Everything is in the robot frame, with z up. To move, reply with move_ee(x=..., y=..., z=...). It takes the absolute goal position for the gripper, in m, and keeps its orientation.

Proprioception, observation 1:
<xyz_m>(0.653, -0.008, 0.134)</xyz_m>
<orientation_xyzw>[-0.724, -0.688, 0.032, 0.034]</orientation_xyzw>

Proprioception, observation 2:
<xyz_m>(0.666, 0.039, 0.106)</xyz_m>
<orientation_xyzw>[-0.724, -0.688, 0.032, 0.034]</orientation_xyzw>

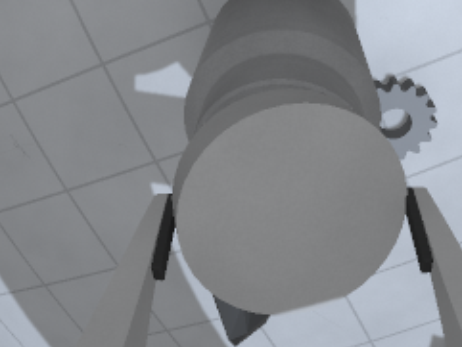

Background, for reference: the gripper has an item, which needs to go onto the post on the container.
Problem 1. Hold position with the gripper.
move_ee(x=0.666, y=0.039, z=0.106)
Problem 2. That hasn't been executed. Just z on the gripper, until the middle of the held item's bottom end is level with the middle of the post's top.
move_ee(x=0.666, y=0.039, z=0.091)
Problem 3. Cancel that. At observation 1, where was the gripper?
(0.653, -0.008, 0.134)
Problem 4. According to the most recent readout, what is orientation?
[-0.724, -0.688, 0.032, 0.034]
